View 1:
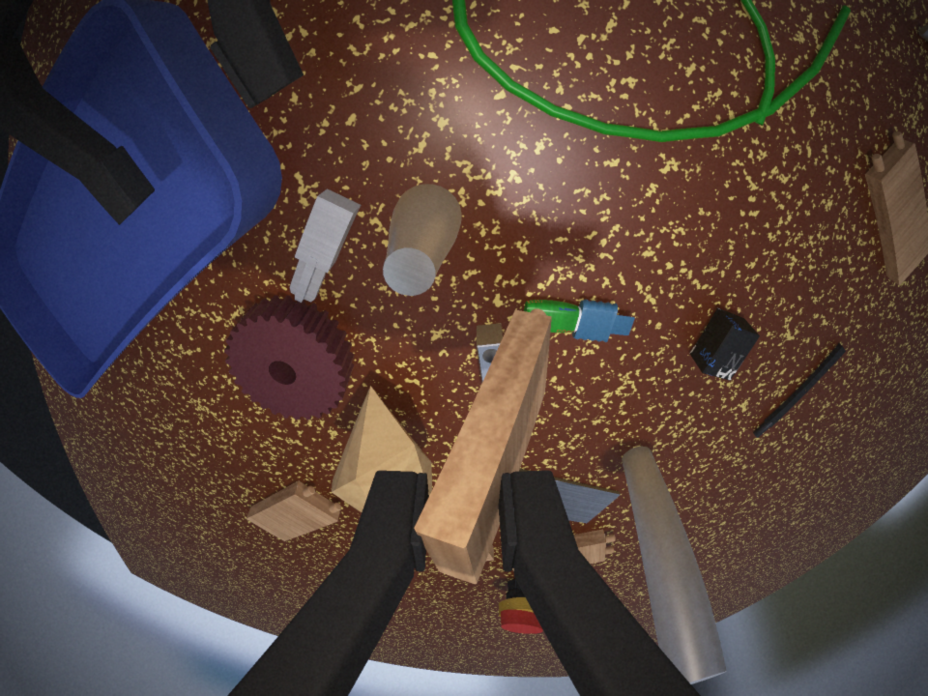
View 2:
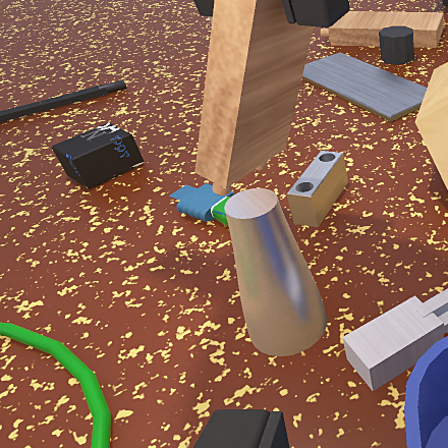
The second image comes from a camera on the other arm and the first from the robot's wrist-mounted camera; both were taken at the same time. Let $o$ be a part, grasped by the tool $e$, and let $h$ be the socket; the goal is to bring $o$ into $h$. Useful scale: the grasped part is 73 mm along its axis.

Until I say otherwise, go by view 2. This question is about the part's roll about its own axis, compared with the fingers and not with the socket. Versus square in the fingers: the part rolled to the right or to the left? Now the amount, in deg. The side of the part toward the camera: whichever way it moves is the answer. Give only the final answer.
5 degrees right
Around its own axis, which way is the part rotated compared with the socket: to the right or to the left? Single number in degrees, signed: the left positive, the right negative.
5
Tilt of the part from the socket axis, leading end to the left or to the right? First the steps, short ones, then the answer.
Leading end at [240, 178]
50 mm back along its center line: [267, 29]
If it were straight, that would be at [189, 18]
The difference has a component of 72.6 px to the right
At about 3.93 px/mm, that's 72.6 / 3.93 = 18.5 mm
Its back end leans asin(18.5 / 50) = 22° that way, so its leading end points to the left
=> Left
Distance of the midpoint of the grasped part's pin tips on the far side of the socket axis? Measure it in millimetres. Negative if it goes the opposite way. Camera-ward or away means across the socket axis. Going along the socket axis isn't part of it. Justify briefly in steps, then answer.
View 2: leading end at [240, 178], socket at [316, 171]
View 1: leading end at [537, 338], socket at [493, 377]
Let g be the gap along the axis, d the offset away from view 2's camera, and s the offset to the right in view 2
s ≈ -24.9 mm
In view 2 it looks 1.8 mm out along the axis: 0.85 g + 0.52 d + 0.04 s = 1.8
In view 1 it looks 14.5 mm across the axis (right is positive): 0.6 d - 0.8 s = 14.5
Solving: g = 8.8 mm, d = -9.0 mm
=> -9.0
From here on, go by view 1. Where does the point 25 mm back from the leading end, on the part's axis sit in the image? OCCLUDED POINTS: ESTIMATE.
[515, 398]
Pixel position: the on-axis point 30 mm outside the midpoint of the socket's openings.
[497, 439]
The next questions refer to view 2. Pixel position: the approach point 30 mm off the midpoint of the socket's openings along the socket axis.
[300, 92]
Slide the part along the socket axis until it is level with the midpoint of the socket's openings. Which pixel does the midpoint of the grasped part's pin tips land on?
[247, 200]
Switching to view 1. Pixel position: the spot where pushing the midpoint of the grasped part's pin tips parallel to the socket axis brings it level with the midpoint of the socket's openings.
[534, 323]
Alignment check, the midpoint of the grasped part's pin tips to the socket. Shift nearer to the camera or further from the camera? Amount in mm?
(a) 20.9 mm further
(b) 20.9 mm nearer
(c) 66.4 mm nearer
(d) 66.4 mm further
a
